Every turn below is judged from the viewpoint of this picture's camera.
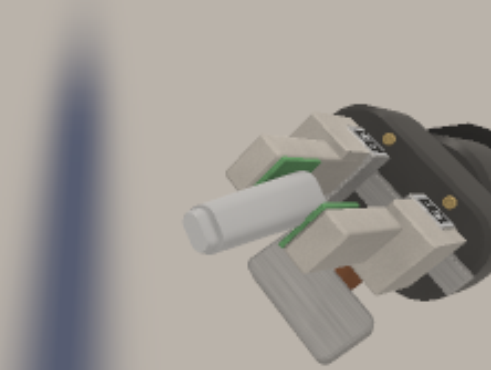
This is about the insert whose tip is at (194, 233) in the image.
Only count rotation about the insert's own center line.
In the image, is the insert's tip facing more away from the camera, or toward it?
toward
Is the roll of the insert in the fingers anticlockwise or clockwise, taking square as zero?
clockwise
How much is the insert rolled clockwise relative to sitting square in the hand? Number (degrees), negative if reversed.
19
